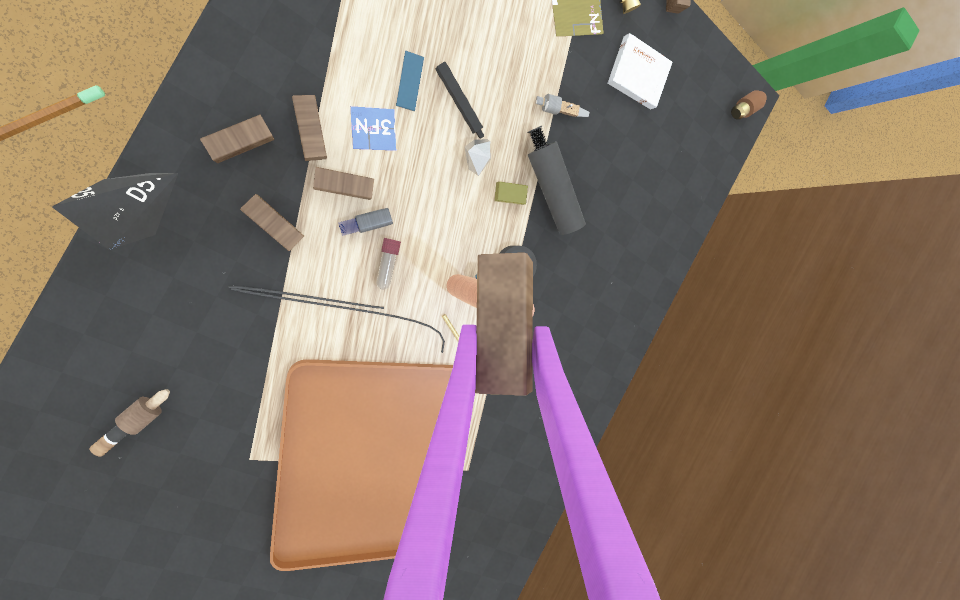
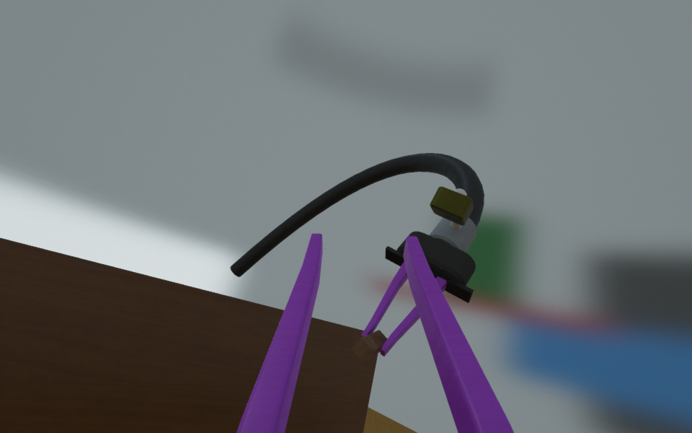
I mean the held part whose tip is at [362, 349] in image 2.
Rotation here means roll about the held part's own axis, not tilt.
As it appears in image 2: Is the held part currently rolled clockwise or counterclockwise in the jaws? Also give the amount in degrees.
15 degrees clockwise

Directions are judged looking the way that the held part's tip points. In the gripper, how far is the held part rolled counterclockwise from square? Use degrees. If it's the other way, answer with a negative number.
15

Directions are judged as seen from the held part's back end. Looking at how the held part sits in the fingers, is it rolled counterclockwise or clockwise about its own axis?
Counterclockwise

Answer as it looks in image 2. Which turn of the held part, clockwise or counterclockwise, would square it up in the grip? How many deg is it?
15 degrees counterclockwise
